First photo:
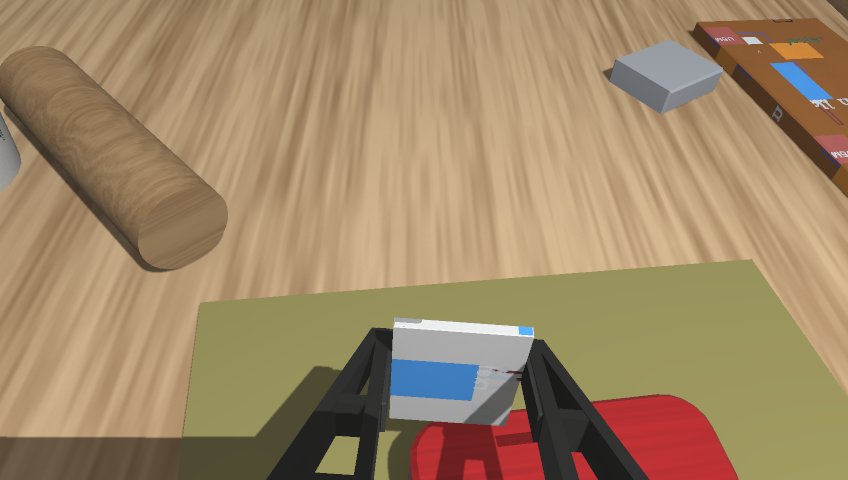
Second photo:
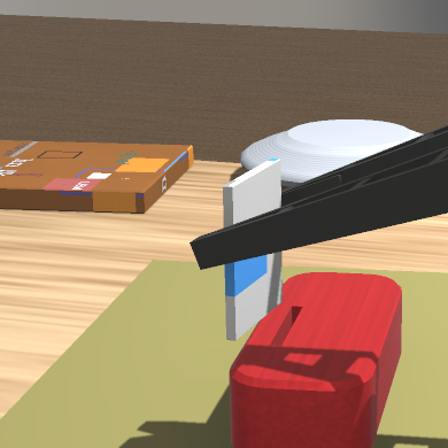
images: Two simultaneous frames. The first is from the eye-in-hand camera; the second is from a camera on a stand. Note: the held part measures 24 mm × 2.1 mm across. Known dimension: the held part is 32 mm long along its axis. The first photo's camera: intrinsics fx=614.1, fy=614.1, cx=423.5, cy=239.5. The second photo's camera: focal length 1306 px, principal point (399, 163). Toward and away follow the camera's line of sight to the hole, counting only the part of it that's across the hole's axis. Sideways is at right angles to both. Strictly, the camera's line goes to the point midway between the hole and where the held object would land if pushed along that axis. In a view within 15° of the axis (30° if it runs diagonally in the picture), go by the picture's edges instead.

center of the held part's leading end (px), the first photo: (447, 418)
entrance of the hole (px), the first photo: (549, 435)
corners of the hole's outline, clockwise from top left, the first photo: (495, 435), (599, 423), (603, 434), (497, 447)
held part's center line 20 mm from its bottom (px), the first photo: (456, 365)
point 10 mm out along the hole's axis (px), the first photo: (559, 412)
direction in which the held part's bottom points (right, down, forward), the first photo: [-0.06, 0.69, 0.72]
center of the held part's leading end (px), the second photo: (255, 320)
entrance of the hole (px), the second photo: (286, 325)
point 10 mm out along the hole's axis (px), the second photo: (286, 283)
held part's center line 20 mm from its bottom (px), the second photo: (253, 228)
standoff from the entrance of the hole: 10.2 mm
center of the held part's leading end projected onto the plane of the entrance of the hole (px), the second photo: (256, 365)
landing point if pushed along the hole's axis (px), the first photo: (443, 440)
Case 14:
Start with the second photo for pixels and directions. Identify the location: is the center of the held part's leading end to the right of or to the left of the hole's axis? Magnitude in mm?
left, 6.8 mm
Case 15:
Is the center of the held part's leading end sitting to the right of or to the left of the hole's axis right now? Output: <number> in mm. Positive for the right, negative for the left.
-6.8
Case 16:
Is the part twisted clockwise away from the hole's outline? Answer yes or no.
Yes
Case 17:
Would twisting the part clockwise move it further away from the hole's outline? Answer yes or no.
Yes
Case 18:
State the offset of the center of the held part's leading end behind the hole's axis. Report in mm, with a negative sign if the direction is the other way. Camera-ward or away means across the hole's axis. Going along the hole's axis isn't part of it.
-23.0
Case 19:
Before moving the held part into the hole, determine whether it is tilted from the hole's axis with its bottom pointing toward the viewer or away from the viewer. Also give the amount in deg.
0°
